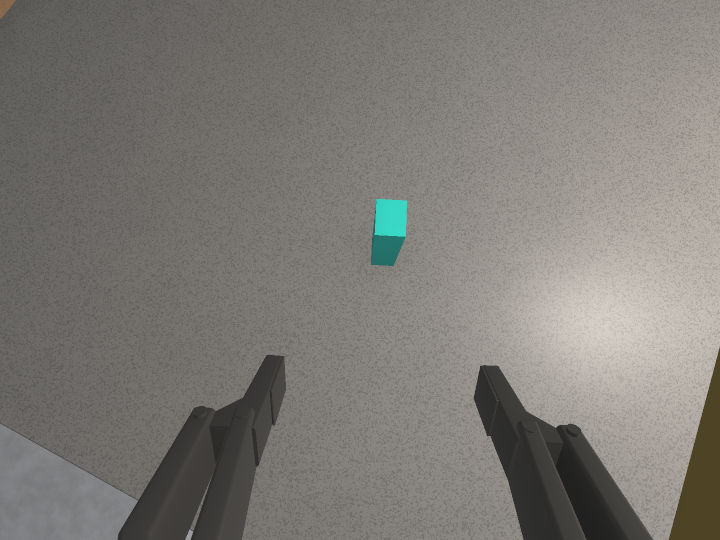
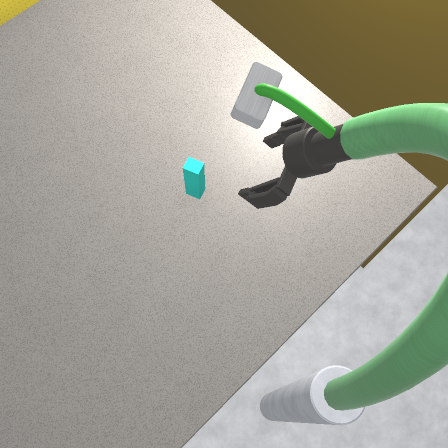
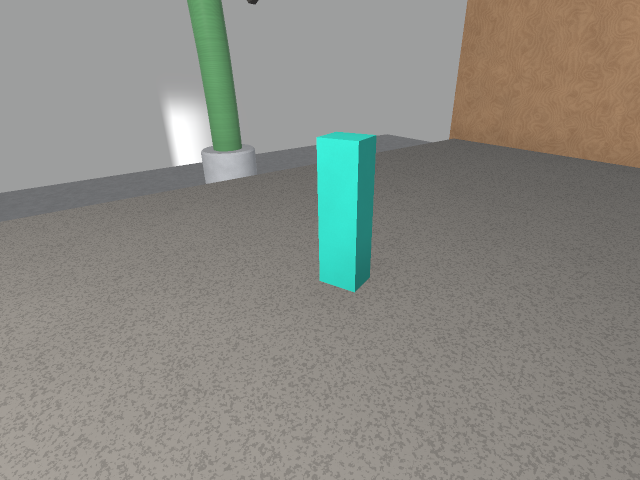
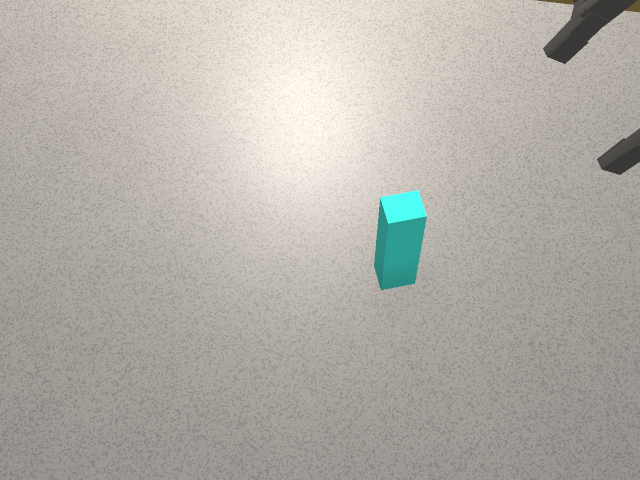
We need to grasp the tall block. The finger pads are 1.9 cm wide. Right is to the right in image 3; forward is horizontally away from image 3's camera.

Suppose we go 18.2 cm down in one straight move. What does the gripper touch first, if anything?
Nothing
